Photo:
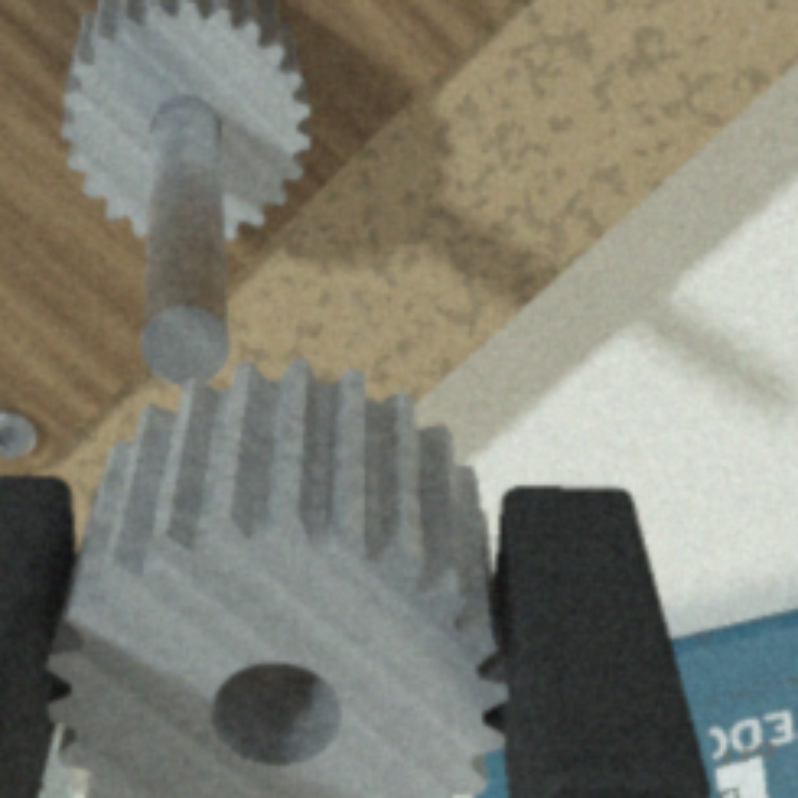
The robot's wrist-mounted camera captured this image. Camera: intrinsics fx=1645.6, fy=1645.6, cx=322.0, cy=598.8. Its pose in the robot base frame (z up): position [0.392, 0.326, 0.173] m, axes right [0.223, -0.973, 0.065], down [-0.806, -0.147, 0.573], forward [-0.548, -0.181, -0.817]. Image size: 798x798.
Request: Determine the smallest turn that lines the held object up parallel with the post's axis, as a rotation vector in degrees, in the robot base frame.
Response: [5, 0, 0]
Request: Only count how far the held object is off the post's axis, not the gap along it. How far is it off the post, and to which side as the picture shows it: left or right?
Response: 5.9 mm to the right
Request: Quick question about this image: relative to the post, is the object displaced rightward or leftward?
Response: It's displaced rightward.
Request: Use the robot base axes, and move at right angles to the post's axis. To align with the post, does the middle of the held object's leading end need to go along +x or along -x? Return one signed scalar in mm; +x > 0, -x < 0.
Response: -1.3
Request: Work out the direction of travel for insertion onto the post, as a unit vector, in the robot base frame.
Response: [0.00, 0.00, -1.00]
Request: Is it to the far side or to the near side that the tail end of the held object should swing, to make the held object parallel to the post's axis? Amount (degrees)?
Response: Far side, 1 degree
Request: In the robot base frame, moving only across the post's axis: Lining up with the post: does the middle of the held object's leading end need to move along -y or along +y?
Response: +y
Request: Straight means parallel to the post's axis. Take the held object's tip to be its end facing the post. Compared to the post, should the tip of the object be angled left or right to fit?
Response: Left.
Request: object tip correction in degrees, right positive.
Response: -5
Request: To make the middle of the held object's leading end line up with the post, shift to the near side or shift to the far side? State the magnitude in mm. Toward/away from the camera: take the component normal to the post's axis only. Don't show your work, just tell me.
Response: Near side, 0.1 mm
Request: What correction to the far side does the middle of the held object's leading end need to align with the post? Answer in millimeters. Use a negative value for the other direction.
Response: -0.1
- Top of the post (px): [185, 346]
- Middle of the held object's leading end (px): [289, 538]
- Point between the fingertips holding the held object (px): [286, 557]
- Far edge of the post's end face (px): [188, 385]
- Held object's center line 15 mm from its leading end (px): [277, 697]
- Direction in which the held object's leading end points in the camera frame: [0.02, -0.56, 0.83]
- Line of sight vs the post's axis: 26 degrees
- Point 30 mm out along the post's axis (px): [184, 593]
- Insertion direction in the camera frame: [-0.07, -0.57, 0.82]
